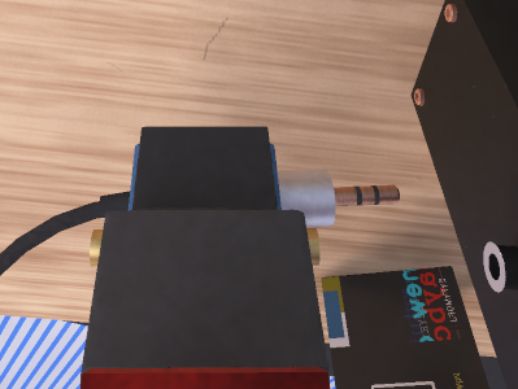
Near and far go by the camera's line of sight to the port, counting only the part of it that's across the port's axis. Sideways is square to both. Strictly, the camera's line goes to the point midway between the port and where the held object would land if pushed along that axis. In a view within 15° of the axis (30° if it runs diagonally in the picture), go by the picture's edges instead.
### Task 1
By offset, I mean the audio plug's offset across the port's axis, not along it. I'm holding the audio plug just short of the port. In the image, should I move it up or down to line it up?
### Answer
down

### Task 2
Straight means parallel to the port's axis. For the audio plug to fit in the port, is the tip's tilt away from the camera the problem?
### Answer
Yes

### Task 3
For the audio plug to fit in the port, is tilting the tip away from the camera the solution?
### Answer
No

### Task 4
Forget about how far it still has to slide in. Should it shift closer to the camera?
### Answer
Yes

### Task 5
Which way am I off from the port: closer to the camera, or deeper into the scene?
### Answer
Deeper into the scene.

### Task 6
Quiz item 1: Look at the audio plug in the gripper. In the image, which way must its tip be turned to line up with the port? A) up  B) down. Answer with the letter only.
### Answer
B

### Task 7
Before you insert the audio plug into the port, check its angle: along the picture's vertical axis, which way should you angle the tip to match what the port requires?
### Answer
Down

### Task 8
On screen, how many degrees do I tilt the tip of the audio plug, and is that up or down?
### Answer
4°, down
